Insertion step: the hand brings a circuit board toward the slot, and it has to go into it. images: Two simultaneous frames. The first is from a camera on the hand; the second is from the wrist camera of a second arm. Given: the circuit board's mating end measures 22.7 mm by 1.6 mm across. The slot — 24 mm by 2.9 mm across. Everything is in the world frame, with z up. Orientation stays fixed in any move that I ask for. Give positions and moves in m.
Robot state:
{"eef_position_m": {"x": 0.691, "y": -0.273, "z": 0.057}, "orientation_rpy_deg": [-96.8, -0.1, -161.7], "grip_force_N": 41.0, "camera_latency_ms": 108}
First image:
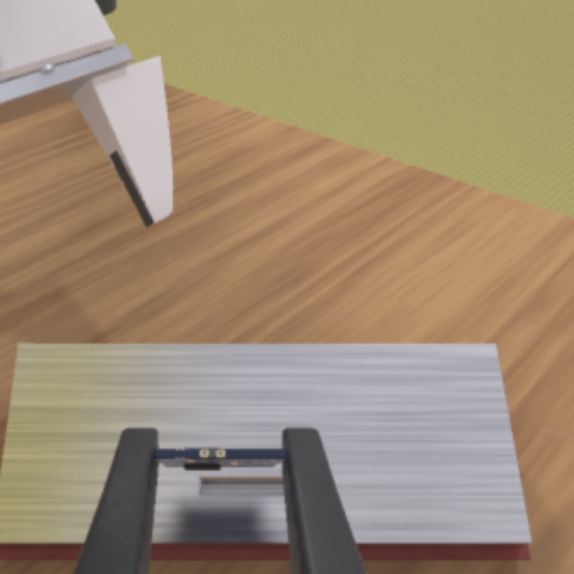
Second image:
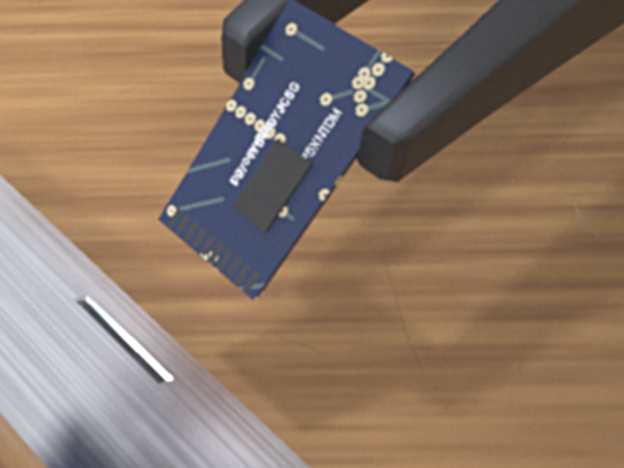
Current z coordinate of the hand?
0.057 m
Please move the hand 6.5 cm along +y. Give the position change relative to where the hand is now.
{"x": 0.000, "y": 0.065, "z": 0.000}
